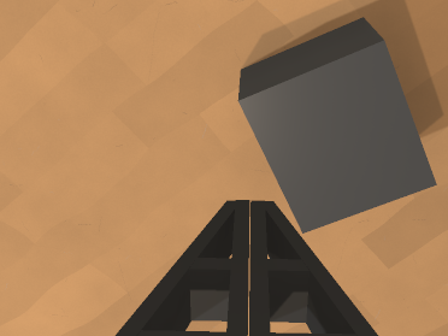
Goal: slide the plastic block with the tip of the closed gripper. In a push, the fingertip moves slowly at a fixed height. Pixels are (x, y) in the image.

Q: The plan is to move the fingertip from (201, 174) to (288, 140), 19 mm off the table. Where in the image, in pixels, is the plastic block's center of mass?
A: (333, 124)

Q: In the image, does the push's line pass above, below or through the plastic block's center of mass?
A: Through it

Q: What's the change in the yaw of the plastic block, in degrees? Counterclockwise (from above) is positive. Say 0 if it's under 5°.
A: 0
